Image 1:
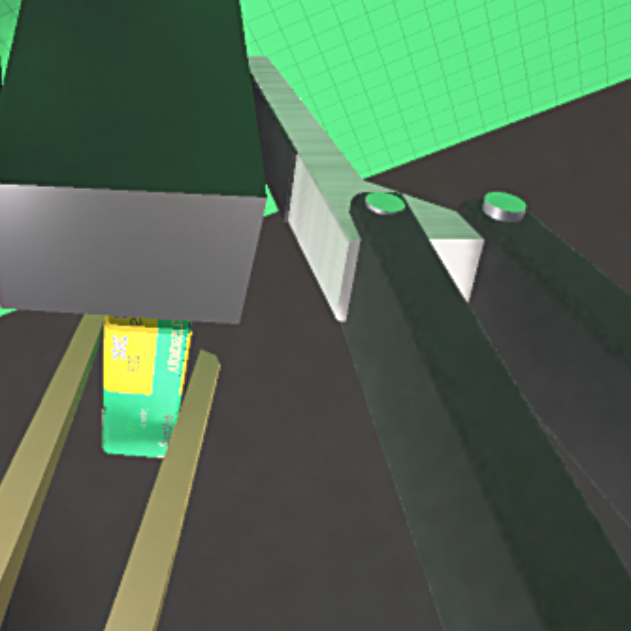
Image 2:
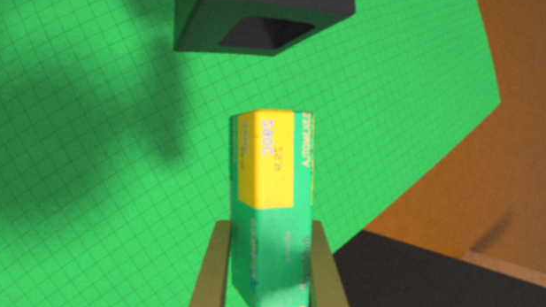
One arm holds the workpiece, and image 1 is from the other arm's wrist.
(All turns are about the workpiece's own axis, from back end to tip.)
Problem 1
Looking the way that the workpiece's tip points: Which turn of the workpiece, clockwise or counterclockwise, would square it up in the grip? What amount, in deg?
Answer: 21° counterclockwise

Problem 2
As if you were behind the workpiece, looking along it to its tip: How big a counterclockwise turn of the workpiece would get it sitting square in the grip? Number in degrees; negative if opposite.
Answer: 21
